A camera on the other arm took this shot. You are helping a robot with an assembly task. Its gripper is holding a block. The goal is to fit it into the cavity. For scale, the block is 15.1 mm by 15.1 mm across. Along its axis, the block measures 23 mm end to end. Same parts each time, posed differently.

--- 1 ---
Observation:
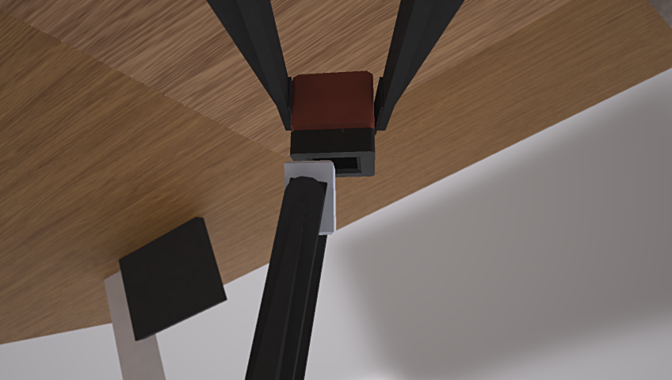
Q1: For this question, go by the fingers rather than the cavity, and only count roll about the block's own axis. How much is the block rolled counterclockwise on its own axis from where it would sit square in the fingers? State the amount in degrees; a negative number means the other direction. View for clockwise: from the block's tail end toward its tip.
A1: -2
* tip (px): x=311, y=164
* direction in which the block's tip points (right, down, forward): [-0.01, -1.00, 0.09]

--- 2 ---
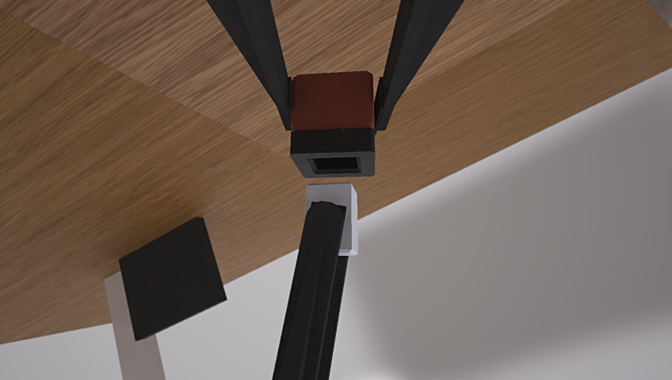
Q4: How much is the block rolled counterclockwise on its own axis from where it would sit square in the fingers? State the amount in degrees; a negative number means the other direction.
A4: 0
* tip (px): x=332, y=187
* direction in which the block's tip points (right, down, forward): [0.00, -0.97, 0.25]

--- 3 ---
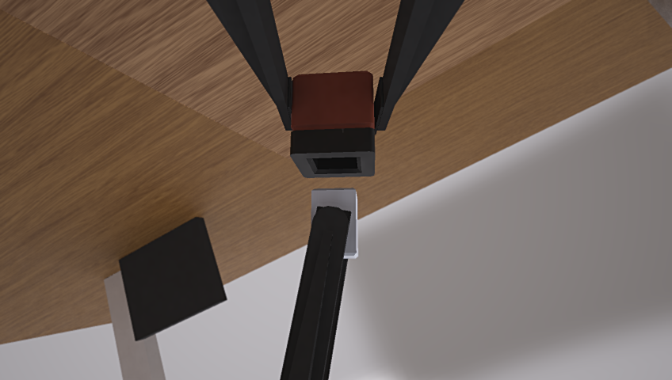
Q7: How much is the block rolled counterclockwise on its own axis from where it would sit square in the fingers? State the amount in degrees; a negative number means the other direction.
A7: 0
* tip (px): x=335, y=192
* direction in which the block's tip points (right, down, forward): [0.00, -0.97, 0.25]

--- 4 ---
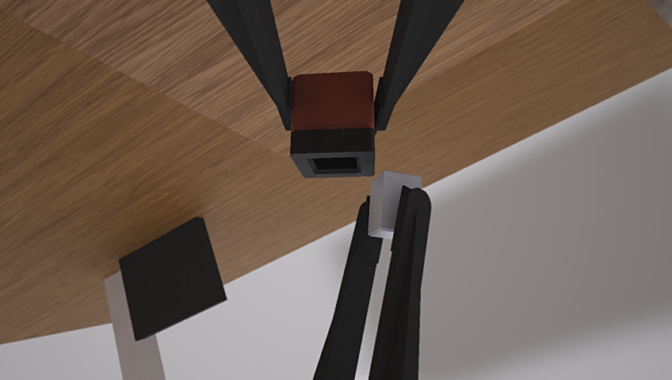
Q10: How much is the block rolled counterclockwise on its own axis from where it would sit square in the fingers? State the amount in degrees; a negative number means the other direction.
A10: 21
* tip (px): x=395, y=177
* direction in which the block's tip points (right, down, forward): [0.09, -0.95, 0.29]

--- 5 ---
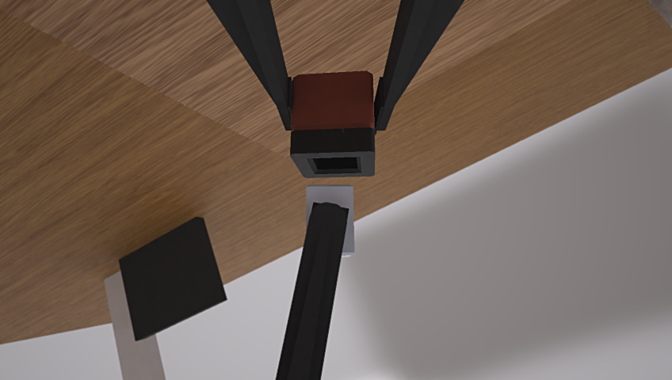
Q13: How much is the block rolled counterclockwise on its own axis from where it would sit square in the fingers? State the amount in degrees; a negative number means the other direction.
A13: 0
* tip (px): x=329, y=188
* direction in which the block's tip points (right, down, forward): [-0.02, -0.98, 0.21]
